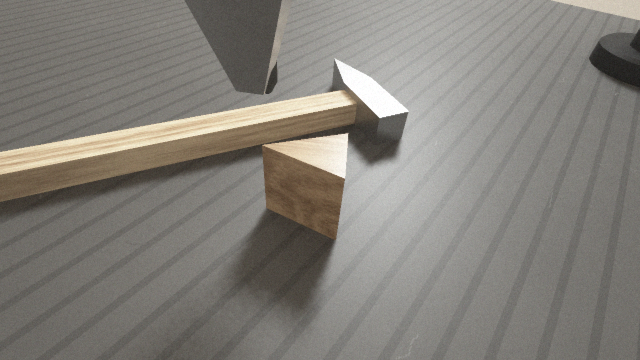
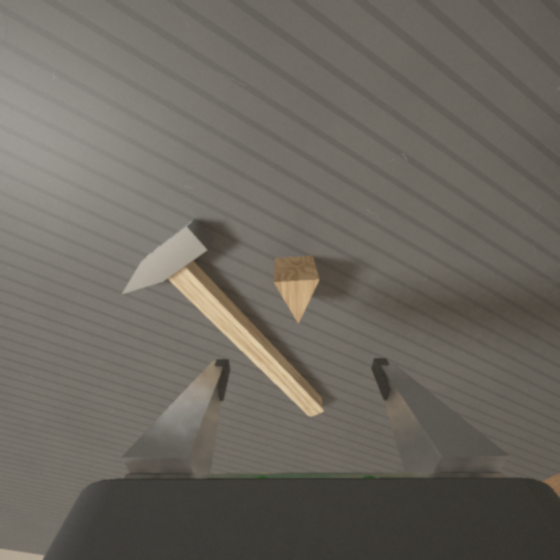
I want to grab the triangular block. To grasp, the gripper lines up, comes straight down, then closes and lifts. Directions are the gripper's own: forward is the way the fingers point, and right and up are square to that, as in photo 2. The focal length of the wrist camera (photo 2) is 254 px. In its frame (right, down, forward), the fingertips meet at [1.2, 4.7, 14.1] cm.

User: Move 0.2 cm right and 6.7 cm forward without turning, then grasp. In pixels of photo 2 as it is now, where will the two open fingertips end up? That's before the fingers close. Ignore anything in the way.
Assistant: [247, 298] and [347, 297]

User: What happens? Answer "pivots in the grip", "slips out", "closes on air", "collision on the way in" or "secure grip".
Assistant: secure grip

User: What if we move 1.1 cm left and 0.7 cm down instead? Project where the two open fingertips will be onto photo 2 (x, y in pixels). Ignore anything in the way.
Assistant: [211, 373] and [350, 372]

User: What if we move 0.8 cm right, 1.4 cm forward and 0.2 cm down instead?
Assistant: [247, 348] and [377, 347]

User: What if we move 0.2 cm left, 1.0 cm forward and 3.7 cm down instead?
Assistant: [235, 392] and [354, 391]

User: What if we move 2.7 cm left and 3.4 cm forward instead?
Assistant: [198, 325] and [315, 325]
